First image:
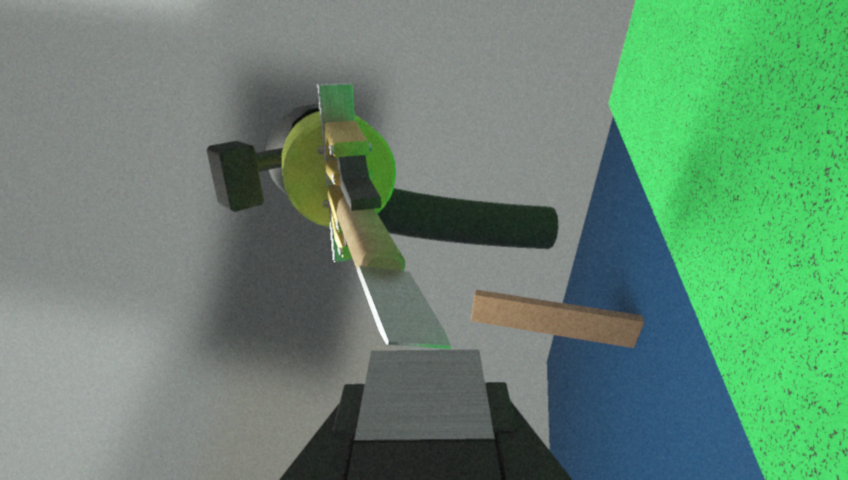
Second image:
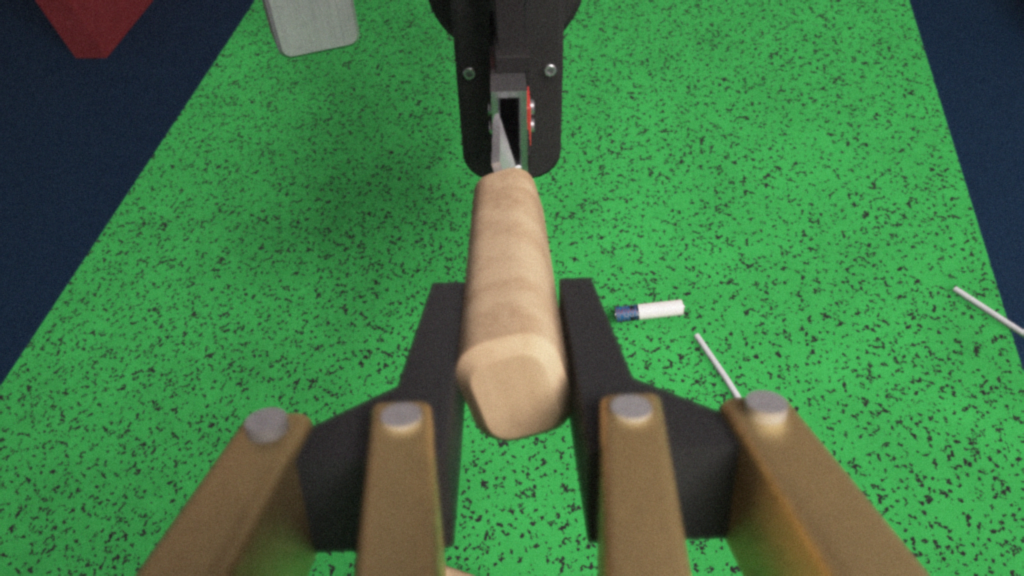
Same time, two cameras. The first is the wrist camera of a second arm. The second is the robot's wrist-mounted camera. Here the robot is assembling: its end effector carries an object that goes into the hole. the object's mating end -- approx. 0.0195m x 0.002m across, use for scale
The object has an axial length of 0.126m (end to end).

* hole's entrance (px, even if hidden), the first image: [425, 366]
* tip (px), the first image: [419, 345]
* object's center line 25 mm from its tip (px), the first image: [399, 302]
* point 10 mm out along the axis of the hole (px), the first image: [425, 345]
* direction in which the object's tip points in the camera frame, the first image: [0.28, 0.35, -0.89]
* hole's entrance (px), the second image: [510, 134]
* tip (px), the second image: [506, 144]
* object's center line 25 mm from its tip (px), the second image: [507, 169]
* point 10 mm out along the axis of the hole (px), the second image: [511, 152]
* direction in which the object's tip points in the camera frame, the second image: [-0.02, -0.45, 0.89]
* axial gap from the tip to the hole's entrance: 0.0082 m
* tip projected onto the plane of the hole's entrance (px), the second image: [506, 129]
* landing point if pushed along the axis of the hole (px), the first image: [419, 363]
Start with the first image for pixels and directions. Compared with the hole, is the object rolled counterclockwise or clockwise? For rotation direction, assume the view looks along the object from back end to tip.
counterclockwise
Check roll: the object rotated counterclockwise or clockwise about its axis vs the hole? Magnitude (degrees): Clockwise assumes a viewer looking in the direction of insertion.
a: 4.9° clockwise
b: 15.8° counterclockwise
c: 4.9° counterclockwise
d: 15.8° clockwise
b
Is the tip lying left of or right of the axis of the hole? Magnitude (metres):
0.0016 m left
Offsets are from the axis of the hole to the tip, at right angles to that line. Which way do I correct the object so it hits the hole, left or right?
right
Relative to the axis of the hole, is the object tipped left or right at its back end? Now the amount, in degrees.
16.3° left
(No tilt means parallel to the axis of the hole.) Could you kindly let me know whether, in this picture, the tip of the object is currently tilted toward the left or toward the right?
The tip is tilted toward the right.
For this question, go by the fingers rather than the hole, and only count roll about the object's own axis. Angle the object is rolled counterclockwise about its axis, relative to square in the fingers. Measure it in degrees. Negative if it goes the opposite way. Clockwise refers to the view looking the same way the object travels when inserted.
15.8
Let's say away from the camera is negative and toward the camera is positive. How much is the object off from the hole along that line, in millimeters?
+1.1 mm
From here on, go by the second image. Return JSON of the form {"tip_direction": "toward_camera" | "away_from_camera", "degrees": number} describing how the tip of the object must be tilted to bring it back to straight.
{"tip_direction": "toward_camera", "degrees": 16.3}
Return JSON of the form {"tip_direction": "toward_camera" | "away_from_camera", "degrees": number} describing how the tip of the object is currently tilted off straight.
{"tip_direction": "away_from_camera", "degrees": 16.3}
